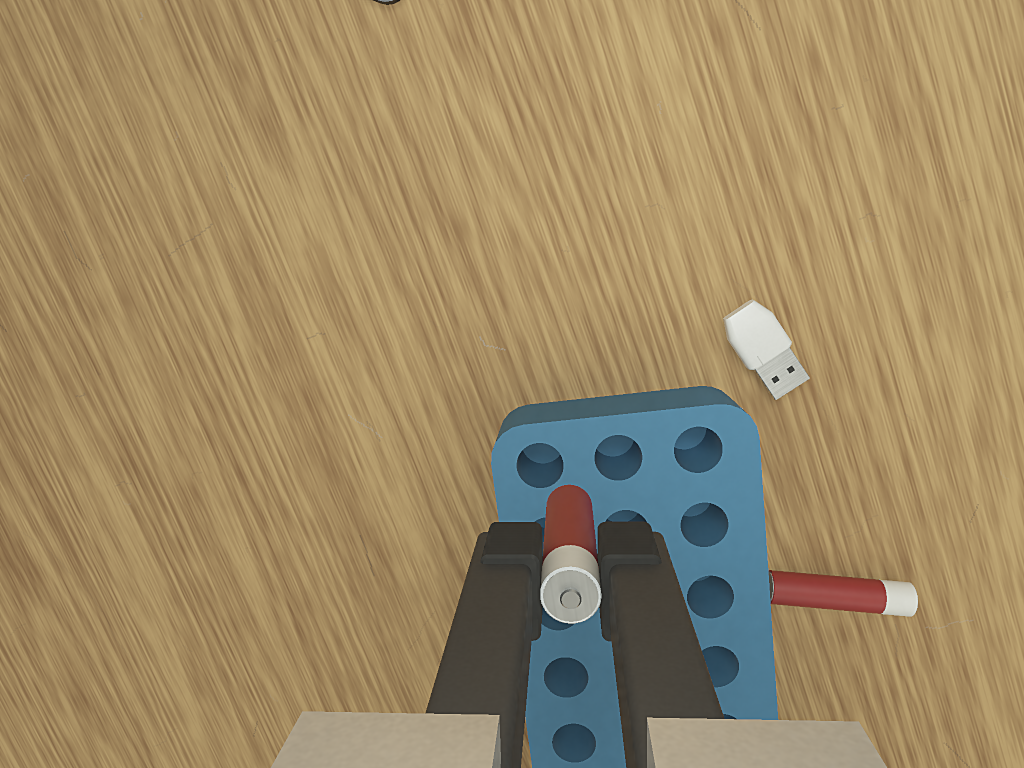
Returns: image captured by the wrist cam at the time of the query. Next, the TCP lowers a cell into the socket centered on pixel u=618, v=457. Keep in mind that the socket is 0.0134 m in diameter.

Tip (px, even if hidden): [569, 505]
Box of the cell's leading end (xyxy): [547, 484, 591, 526]
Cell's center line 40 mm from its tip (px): [570, 585]
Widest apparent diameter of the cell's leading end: 44 px
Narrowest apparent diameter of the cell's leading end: 41 px
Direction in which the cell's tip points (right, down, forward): [0.07, -0.19, 0.98]
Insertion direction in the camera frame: [0.07, -0.19, 0.98]
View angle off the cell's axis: 20°
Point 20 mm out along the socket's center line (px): [623, 480]
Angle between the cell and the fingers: 0°
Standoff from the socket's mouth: 40 mm
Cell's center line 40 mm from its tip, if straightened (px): [570, 585]
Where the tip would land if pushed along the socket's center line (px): [568, 456]
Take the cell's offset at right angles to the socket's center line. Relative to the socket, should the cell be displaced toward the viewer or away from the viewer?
Away from the viewer
